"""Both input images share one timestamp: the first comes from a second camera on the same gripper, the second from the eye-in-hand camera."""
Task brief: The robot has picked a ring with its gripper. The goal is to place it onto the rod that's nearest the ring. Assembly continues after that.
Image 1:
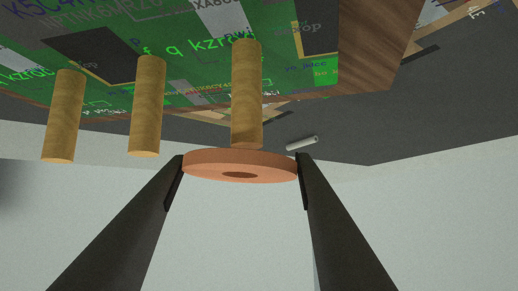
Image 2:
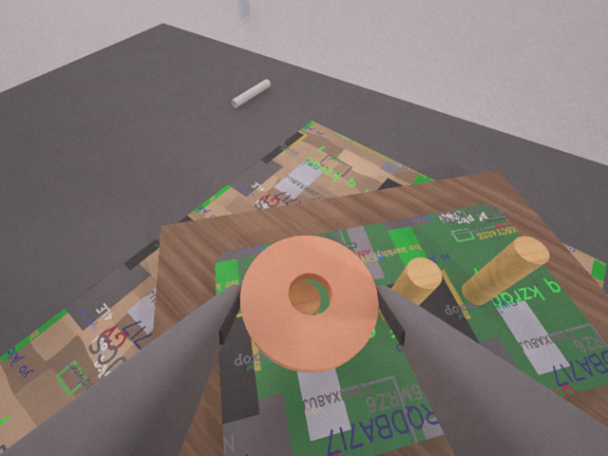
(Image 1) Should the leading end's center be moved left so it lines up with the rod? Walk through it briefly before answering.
Leading end at [240, 162], rod at [246, 146]
Gap along the axis ≈ 8.2 mm
Pushed straight on, it lands at [240, 144]
Its miss has a component of 5.8 px left
Scale that way ≈ 2.15 px/mm
Offset = 5.8 / 2.15 = 2.7 mm
Answer: no
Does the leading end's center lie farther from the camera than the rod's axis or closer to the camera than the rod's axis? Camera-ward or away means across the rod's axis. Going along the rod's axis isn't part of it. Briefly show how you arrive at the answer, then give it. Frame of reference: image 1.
Image 1: leading end at [240, 162], rod at [246, 146]
Image 2: leading end at [308, 299], rod at [302, 298]
Let g be the gap along the axis, d the offset away from image 1's camera, and s the offset to the right in image 1
s ≈ -2.7 mm
In image 1 it looks 7.1 mm out along the axis: 0.97 g + 0.26 d = 7.1
In image 2 it looks 0.0 mm out along the axis: 0.35 g + 0.93 d + 0.05 s = 0.0
Solving: g = 8.1 mm, d = -2.9 mm
Answer: closer
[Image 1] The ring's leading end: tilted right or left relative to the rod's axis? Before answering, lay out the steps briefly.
Leading end at [240, 162]
10 mm back along its center line: [239, 184]
If it were straight, that would be at [240, 184]
The difference has a component of 1.5 px left
At about 2.26 px/mm, that's 1.5 / 2.26 = 0.7 mm
Its rear end leans asin(0.7 / 10) = 4° that way, so its leading end points right
Answer: right
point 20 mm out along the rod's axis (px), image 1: [246, 188]
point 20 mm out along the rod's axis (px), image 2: [302, 278]
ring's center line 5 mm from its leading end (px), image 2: [310, 294]
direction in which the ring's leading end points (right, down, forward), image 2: [-0.08, 0.58, 0.81]
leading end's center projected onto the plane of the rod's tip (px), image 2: [308, 306]
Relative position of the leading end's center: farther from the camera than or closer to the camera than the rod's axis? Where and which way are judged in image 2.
closer
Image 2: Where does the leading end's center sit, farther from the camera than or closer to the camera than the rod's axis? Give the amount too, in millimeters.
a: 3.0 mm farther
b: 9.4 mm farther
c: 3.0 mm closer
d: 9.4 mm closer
c
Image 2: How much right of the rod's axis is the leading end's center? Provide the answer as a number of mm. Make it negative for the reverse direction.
+2.6
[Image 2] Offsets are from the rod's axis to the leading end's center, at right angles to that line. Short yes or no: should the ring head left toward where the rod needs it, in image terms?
Yes
